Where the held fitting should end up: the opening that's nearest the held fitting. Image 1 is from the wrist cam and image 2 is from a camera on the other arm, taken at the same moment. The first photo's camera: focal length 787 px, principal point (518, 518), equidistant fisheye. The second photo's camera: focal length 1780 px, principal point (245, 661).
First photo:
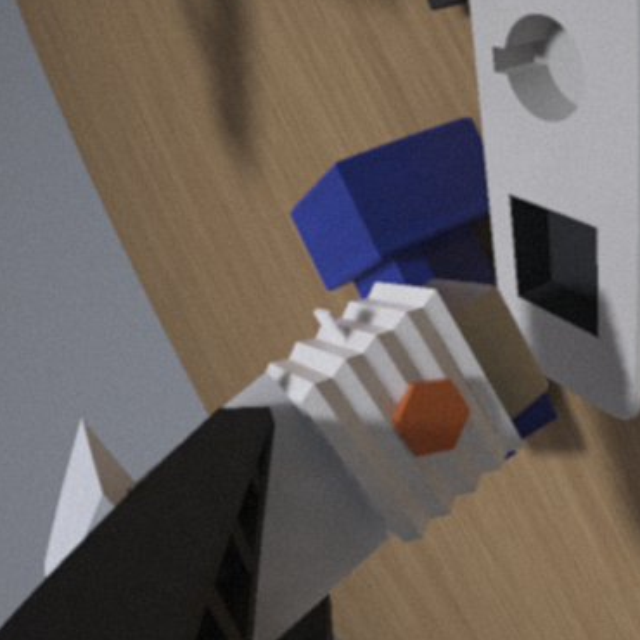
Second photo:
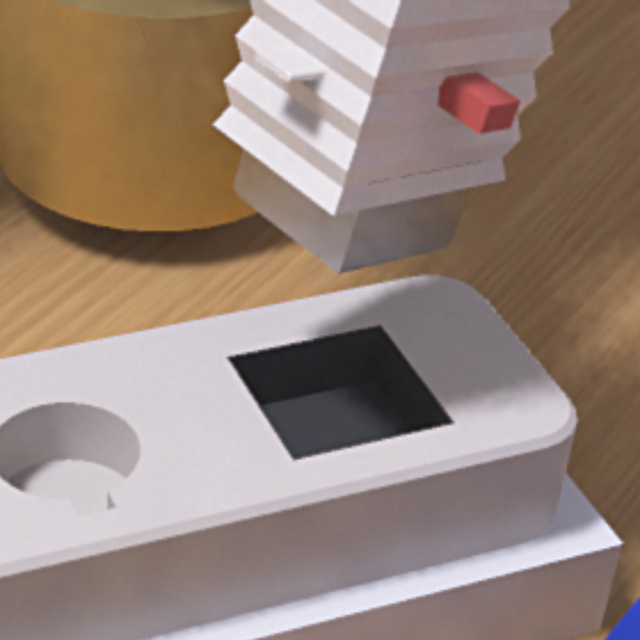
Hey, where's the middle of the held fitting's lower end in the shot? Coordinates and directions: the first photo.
(491, 329)
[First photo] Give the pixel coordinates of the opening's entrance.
(553, 264)
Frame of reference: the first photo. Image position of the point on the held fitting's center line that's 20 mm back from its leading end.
(390, 410)
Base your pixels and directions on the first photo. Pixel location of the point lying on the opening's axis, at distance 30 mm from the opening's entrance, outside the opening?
(407, 337)
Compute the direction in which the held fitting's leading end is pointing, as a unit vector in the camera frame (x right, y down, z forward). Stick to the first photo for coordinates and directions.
[0.72, -0.65, 0.26]
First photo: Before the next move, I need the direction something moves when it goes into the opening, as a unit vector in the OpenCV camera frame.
[0.75, -0.51, 0.42]
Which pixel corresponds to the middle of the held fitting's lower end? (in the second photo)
(341, 222)
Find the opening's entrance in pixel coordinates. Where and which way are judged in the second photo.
(338, 389)
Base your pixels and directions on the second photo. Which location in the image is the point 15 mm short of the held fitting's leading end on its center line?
(379, 99)
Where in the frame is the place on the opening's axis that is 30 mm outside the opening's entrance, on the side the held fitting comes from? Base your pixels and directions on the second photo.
(361, 163)
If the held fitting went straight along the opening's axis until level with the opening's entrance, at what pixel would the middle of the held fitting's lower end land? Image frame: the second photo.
(328, 357)
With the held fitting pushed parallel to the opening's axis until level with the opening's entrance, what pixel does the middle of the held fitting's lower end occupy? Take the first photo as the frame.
(580, 283)
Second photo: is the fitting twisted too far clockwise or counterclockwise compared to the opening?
counterclockwise
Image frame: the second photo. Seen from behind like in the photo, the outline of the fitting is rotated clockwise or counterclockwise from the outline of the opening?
counterclockwise
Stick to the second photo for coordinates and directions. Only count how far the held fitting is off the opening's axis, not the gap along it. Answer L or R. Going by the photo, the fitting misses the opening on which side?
L
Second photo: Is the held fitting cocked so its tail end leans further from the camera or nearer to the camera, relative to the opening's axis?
Further
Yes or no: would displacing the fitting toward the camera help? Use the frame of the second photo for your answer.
Yes
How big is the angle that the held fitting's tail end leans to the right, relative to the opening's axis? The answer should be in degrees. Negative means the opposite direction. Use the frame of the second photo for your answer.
11
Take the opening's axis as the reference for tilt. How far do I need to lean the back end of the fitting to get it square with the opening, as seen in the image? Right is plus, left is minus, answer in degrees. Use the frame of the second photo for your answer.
-11°
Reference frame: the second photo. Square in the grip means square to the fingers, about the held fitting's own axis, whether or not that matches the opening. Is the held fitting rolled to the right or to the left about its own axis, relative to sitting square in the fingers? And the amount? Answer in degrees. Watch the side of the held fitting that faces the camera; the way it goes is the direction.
24° right
